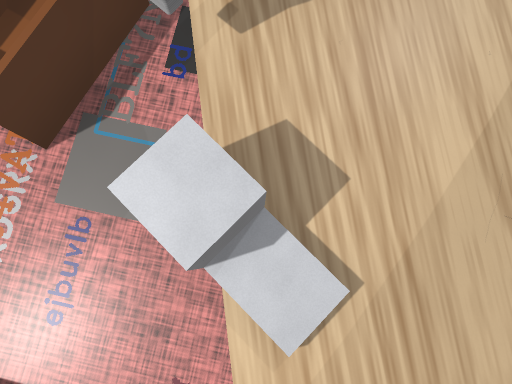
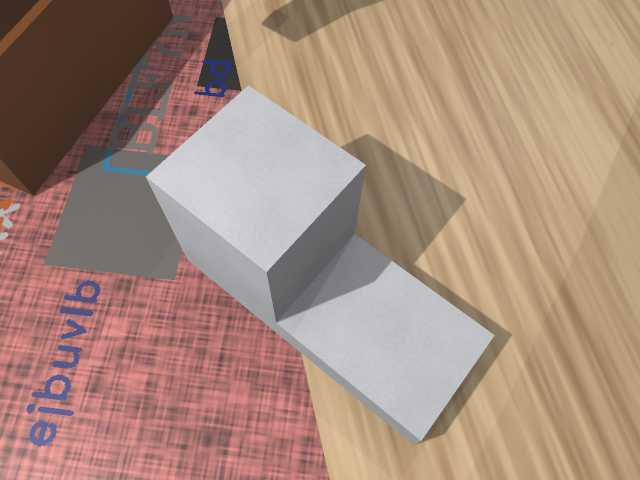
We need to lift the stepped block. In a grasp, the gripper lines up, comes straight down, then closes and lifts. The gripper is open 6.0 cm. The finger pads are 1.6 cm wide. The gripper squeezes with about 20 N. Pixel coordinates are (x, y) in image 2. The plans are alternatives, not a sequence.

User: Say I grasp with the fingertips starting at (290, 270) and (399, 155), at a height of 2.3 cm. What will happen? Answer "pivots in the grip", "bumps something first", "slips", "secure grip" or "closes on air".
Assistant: bumps something first

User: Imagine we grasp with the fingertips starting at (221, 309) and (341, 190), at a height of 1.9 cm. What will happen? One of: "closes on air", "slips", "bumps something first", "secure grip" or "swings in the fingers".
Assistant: secure grip

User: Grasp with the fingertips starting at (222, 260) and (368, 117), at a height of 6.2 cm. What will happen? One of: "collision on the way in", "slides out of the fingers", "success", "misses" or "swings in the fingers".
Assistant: misses

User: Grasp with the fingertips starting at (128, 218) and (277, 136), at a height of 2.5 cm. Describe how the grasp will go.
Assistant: A finger catches its edge, and pushes it aside.

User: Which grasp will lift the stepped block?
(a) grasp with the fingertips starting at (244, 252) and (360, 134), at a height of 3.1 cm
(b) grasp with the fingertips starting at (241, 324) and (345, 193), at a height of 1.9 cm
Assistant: (b)

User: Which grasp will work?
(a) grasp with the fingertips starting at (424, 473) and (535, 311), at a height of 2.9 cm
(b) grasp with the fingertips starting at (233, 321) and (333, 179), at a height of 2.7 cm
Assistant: (b)
